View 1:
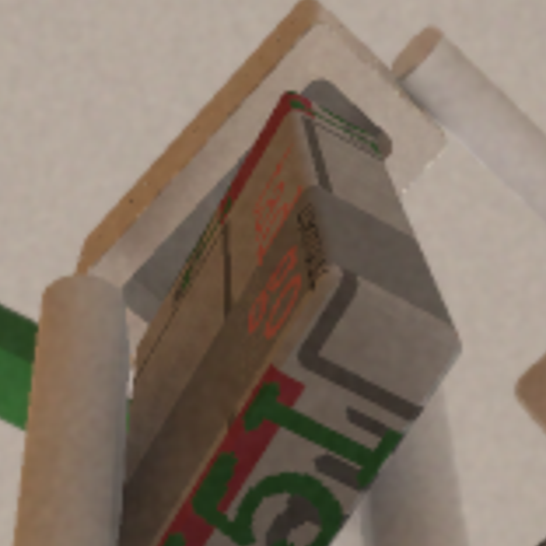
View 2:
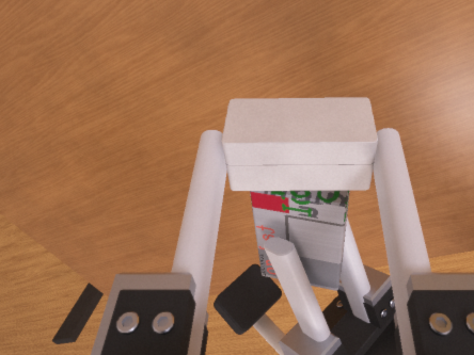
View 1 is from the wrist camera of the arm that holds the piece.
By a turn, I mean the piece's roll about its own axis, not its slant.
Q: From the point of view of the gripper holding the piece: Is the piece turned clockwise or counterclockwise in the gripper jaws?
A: clockwise
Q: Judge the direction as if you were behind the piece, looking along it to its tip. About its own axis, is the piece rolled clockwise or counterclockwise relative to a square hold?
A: clockwise
